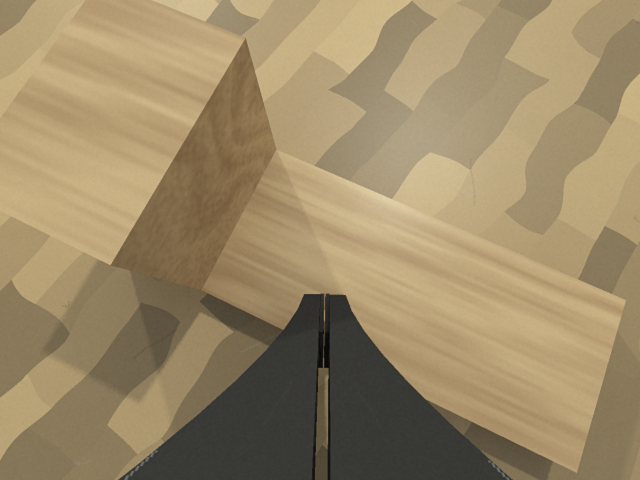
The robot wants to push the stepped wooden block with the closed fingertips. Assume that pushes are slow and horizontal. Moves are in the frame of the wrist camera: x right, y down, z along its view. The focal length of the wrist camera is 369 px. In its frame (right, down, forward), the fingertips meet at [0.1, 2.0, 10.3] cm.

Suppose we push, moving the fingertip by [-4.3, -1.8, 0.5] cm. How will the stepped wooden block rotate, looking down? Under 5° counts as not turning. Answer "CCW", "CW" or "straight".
CW
